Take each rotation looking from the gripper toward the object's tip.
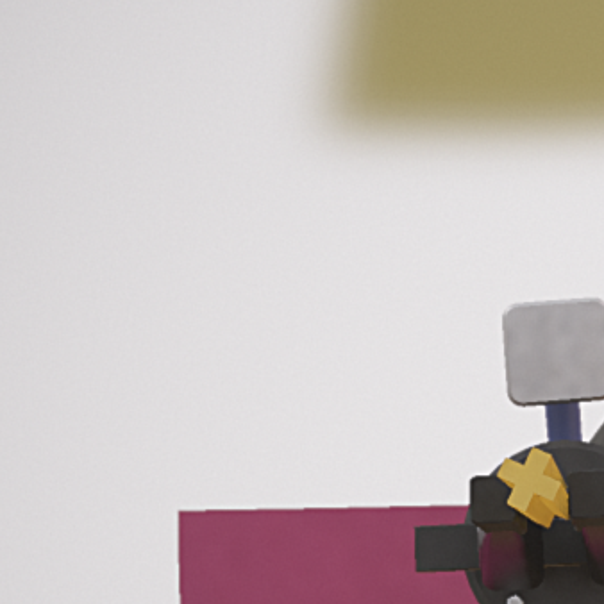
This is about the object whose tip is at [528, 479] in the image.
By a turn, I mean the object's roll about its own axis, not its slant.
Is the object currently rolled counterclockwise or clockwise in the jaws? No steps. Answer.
counterclockwise
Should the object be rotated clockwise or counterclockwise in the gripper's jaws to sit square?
clockwise
